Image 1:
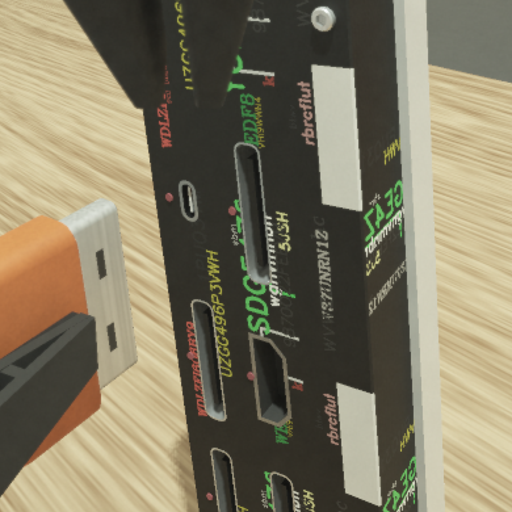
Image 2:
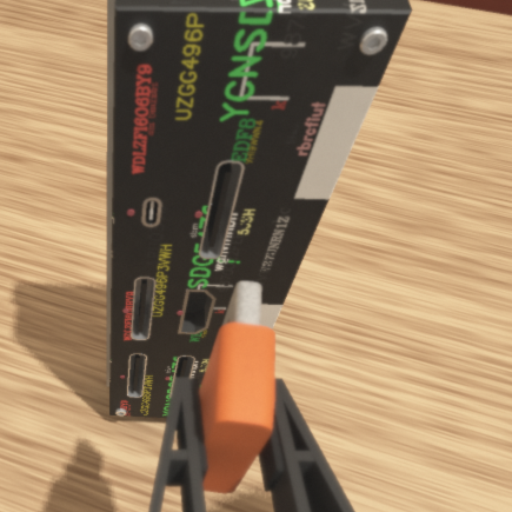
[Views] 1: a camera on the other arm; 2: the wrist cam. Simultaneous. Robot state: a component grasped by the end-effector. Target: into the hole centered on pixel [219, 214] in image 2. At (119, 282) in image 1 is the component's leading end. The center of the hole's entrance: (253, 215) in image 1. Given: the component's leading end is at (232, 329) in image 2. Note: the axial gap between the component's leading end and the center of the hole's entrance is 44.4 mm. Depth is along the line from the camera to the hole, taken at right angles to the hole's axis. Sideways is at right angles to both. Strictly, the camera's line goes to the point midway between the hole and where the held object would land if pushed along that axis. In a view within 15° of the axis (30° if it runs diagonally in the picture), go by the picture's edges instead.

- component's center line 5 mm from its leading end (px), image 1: (98, 295)
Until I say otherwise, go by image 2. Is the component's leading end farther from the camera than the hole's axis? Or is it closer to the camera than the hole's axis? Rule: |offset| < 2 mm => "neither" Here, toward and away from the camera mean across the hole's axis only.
closer
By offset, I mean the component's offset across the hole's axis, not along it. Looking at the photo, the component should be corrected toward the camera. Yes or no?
No
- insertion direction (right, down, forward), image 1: [0.53, -0.29, 0.80]
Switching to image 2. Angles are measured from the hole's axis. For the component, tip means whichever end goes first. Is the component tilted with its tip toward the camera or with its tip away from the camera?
It's tilted 2° with its tip away from the camera.
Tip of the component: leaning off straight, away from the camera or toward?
Away
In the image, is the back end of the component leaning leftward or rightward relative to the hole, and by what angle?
Leftward, 6°
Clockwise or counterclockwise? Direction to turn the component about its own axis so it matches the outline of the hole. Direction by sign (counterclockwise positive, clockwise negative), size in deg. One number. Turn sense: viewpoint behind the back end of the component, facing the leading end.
1
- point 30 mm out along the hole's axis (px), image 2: (224, 301)
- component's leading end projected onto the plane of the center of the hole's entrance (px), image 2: (223, 191)
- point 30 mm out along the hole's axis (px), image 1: (173, 281)
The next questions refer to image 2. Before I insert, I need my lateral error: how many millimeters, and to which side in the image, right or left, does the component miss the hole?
1 mm, right
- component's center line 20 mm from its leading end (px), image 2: (228, 406)
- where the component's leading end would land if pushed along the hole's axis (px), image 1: (248, 182)
